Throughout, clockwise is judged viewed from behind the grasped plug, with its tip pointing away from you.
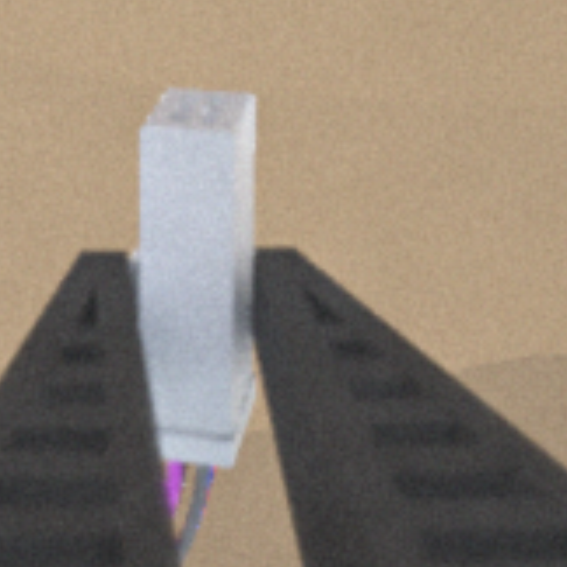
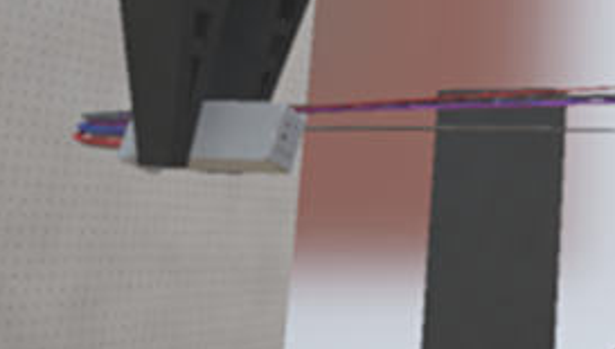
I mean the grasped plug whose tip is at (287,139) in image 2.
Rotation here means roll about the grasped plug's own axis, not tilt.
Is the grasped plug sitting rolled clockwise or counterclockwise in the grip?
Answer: Counterclockwise
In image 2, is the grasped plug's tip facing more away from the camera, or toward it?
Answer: Toward
